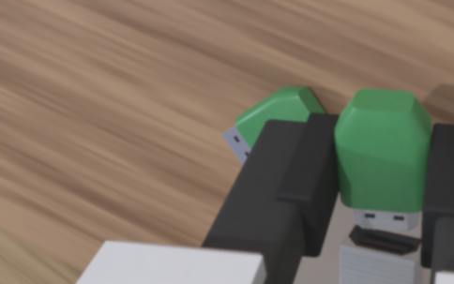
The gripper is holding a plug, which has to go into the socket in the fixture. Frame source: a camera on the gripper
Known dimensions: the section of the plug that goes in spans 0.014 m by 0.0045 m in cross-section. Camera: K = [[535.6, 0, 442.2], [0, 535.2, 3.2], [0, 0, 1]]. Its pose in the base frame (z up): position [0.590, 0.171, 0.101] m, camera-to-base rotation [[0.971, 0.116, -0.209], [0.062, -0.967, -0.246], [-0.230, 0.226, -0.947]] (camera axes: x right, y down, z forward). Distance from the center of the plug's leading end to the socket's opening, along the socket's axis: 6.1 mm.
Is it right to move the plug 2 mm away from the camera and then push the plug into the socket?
Not yet. Tilt the plug's tail end 2.6 degrees right and 13.8 degrees away from the camera, pivoting on its tip. Twist it 9.8 degrees clockwise, as seen from its tail end. Then make that move, and guide it straight in.
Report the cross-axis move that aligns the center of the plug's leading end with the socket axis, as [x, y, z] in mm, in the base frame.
[-1.0, 0.0, -1.4]
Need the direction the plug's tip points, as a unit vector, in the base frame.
[-0.03, -0.97, -0.24]
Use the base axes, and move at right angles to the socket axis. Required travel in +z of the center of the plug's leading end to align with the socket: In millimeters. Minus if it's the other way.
-1
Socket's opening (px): [383, 241]
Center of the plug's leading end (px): [386, 222]
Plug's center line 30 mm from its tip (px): [383, 114]
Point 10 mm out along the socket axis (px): [385, 201]
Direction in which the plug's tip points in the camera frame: [-0.03, 0.88, 0.47]
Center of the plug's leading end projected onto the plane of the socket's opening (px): [385, 246]
